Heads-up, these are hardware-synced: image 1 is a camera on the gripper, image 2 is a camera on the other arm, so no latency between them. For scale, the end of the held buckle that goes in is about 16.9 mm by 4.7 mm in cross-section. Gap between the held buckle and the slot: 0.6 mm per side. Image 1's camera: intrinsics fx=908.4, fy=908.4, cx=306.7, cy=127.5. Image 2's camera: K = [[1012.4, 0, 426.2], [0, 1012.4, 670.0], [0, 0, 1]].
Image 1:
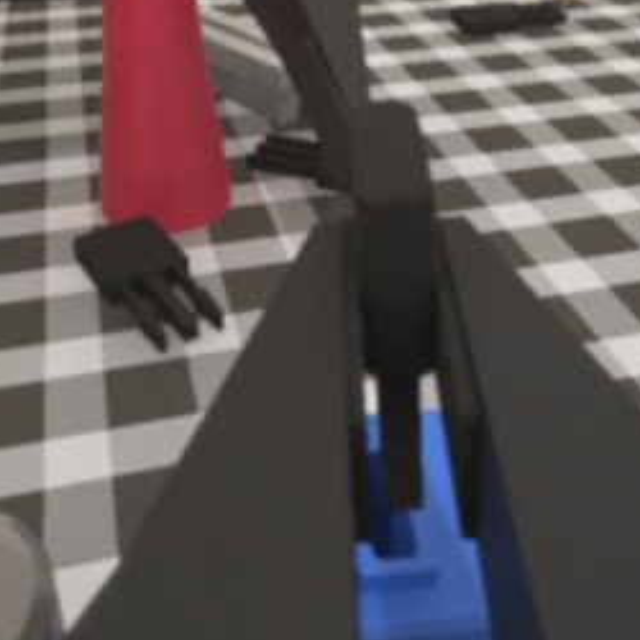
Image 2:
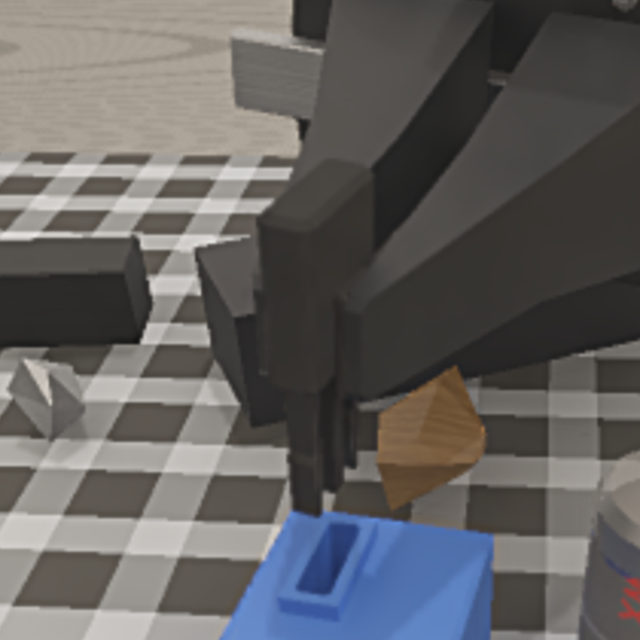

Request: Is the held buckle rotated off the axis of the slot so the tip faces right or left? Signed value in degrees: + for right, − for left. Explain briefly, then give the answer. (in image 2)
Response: Tip at x=325, y=487
30 mm back along its center line: x=320, y=303
If it were straight, that would be at x=306, y=302
The difference has a component of 14.0 px right
At about 7.48 px/mm, that's 14.0 / 7.48 = 1.9 mm
Its top leans asin(1.9 / 30) = 4° that way, so its tip points left
Answer: -4
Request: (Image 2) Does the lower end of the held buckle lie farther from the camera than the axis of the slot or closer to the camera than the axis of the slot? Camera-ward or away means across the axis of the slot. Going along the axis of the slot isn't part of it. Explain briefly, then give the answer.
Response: Image 2: tip at x=325, y=487, slot at x=329, y=557
Image 1: tip at x=398, y=461, slot at x=384, y=501
Let g be the gap along the axis, d the offset away from image 2's camera, and s the offset to the right in image 2
s ≈ 0.7 mm
In image 2 it looks 10.8 mm out along the axis: 0.78 g + 0.63 d = 10.8
In image 1 it looks 4.7 mm out along the axis: 0.67 g - 0.62 d - 0.41 s = 4.7
Solving: g = 10.9 mm, d = 3.7 mm
Answer: farther
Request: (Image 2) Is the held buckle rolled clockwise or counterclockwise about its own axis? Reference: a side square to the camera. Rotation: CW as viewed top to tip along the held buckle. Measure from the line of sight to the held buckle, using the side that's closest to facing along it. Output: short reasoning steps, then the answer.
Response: Across its tip, its midline runs from x=312, y=483 to x=339, y=490
Square to the camera, that would run from x=310, y=487 to x=341, y=486
So it's rolled about 25° clockwise
Answer: clockwise
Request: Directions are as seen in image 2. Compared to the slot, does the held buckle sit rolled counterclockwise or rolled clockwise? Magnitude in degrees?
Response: clockwise, 6°
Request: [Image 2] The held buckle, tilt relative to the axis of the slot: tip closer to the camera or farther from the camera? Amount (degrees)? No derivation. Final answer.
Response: farther, 1°
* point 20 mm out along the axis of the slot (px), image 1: x=390, y=384
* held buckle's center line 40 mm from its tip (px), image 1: x=389, y=183
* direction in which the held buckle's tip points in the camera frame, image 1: [0.07, 0.89, 0.44]
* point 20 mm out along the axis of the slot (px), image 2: x=317, y=451
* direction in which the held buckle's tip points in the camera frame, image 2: [-0.05, 0.69, 0.73]
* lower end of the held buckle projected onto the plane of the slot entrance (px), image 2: x=331, y=542
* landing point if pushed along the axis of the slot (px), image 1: x=395, y=523
